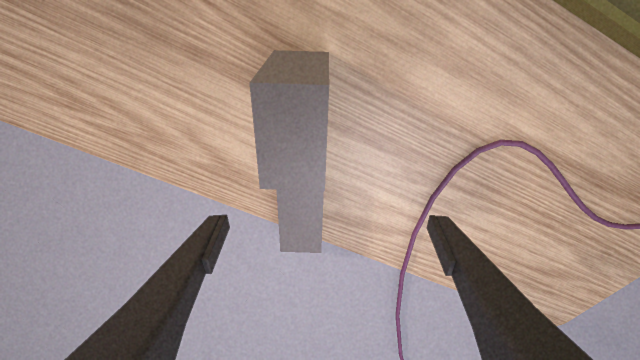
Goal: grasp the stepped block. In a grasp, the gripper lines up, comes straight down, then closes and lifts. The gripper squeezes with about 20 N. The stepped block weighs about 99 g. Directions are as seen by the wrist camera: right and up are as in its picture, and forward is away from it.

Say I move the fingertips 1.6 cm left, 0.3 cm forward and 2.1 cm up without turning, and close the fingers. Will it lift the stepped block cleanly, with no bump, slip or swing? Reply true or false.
true
